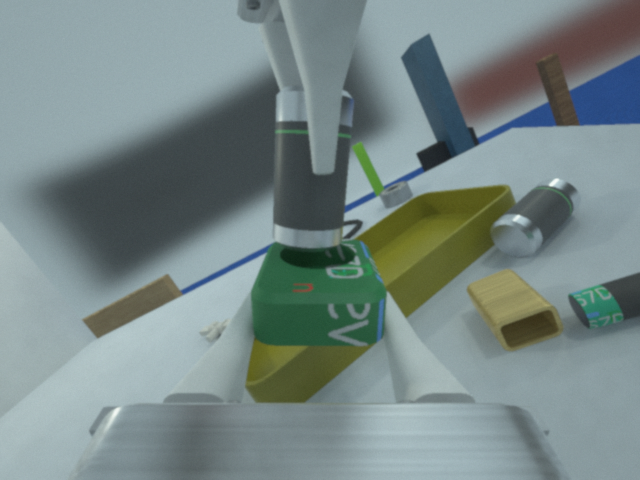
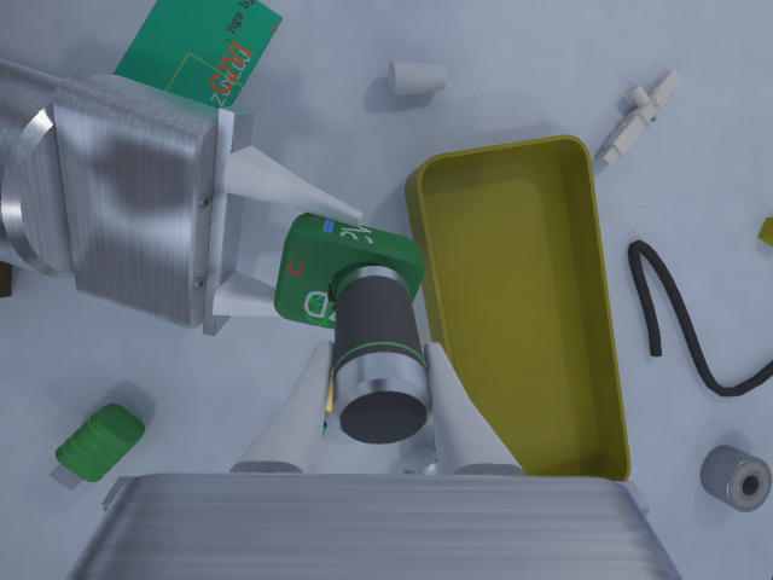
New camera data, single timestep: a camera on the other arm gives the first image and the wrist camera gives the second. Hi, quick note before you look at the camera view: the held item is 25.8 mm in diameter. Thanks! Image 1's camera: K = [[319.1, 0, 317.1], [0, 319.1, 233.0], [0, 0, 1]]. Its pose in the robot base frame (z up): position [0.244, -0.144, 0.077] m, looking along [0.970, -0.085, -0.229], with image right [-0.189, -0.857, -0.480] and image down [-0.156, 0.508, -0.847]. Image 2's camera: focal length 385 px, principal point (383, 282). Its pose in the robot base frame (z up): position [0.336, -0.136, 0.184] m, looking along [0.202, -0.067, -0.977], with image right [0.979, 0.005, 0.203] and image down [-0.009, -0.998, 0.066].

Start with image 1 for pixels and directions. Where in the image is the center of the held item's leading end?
(307, 242)
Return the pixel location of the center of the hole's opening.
(317, 253)
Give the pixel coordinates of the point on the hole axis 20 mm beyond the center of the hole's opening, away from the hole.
(317, 200)
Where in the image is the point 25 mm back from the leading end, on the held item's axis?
(311, 175)
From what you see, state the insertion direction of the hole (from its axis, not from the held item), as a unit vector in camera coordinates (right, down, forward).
[0.00, 0.95, 0.31]
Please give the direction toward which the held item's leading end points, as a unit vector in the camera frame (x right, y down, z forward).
[-0.06, 0.97, 0.24]
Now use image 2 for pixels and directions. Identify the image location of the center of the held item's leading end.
(372, 292)
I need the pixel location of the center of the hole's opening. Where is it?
(365, 295)
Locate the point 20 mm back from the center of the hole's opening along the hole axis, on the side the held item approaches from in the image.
(364, 328)
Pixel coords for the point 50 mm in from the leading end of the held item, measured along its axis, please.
(382, 411)
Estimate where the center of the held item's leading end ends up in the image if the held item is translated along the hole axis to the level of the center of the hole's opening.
(372, 287)
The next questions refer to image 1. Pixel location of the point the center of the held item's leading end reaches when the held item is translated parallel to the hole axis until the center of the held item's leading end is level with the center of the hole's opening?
(307, 251)
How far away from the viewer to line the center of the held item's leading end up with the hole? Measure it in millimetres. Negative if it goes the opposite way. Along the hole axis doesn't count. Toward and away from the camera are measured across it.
-1.8
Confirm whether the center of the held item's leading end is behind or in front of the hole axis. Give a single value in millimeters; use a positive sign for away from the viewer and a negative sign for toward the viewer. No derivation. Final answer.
1.8
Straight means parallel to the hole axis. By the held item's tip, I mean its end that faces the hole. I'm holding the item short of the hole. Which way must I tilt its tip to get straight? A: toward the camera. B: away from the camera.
B
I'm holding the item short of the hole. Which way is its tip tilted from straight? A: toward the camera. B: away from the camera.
A
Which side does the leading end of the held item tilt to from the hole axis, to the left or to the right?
Left
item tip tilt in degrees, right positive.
-4
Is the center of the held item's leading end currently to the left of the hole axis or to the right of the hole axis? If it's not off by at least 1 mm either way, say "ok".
Left
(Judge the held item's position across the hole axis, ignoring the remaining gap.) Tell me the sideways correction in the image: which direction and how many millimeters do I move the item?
Right, 3.9 mm
